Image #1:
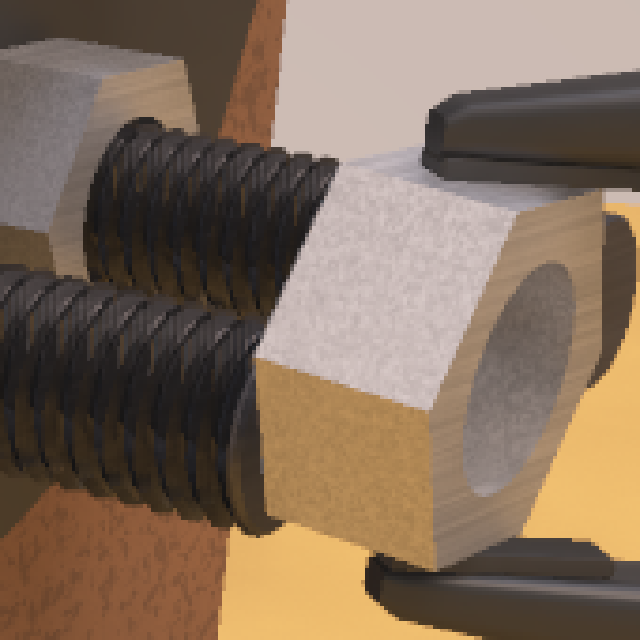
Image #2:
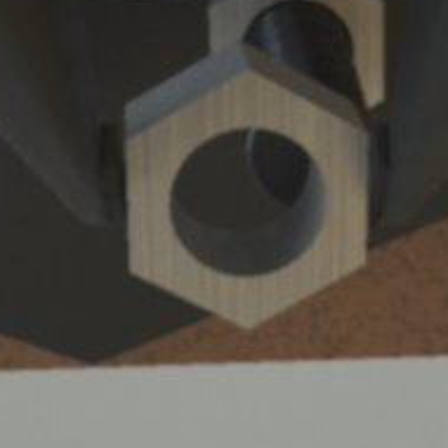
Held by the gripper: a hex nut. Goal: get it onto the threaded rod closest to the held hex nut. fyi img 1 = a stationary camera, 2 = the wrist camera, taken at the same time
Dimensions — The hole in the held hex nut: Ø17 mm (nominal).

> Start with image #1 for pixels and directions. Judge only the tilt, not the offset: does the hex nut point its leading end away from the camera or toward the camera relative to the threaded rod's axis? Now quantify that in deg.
Toward, 1°
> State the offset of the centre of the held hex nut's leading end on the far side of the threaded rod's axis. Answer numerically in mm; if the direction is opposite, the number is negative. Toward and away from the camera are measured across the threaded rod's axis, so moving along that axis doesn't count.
-2.3
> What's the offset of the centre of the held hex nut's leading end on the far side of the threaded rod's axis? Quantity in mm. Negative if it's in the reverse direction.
-2.3
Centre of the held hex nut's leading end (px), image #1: [346, 326]
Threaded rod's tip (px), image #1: [288, 433]
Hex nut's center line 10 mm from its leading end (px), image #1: [473, 365]
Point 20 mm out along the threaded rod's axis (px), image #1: [543, 492]
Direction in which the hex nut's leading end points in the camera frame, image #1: [-0.82, -0.33, 0.48]
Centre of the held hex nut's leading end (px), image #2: [237, 163]
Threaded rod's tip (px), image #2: [311, 151]
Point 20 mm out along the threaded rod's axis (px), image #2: [320, 211]
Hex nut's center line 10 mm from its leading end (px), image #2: [245, 192]
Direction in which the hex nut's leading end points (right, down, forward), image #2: [-0.09, -0.34, 0.94]
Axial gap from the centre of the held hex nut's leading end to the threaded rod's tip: 3.6 mm
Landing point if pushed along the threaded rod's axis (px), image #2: [238, 153]
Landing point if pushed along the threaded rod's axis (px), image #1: [302, 316]
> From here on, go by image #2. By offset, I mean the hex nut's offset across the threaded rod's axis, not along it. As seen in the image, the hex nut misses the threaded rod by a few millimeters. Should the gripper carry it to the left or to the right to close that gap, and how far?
To the right, 8.7 mm
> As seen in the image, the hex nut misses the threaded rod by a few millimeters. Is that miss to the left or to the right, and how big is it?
To the left, 8.7 mm
